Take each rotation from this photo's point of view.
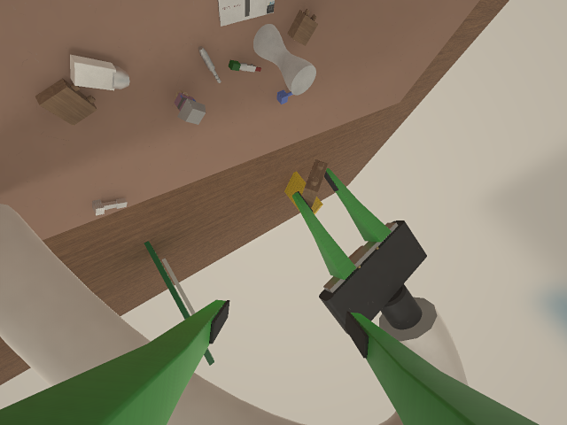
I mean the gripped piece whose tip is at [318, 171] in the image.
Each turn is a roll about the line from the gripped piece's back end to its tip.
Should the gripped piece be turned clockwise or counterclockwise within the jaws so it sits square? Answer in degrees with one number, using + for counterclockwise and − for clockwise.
-27.7
